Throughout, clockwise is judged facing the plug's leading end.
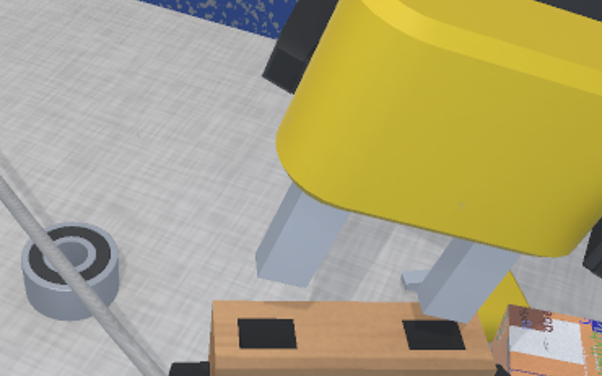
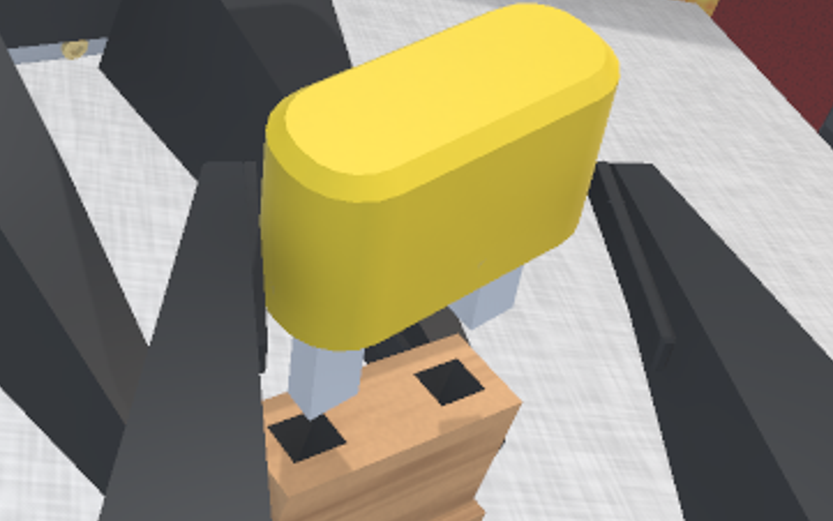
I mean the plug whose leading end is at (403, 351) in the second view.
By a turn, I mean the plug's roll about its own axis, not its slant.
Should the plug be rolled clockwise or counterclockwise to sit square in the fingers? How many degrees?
Counterclockwise, 31 degrees
